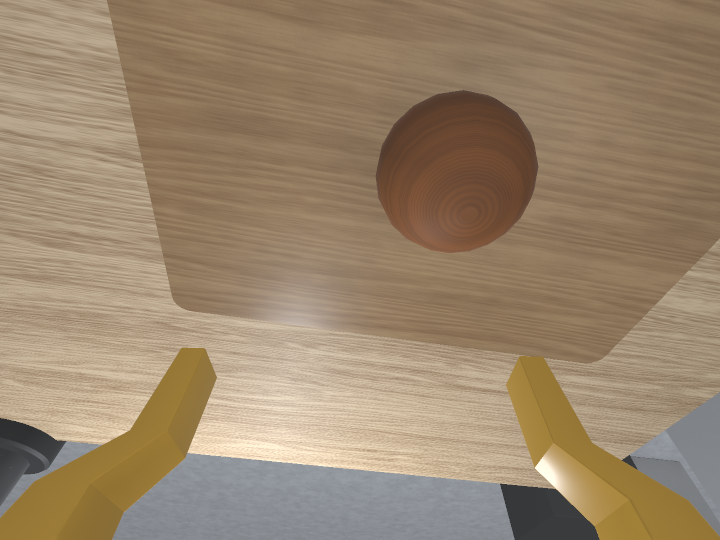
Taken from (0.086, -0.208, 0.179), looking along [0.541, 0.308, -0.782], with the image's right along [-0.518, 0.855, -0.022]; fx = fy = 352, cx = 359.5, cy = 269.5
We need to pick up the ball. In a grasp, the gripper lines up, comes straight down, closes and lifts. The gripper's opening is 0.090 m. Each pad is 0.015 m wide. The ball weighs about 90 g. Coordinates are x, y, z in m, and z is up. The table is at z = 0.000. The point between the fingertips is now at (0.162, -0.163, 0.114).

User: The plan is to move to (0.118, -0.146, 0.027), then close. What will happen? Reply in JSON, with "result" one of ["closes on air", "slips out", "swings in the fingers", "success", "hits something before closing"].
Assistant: {"result": "success"}
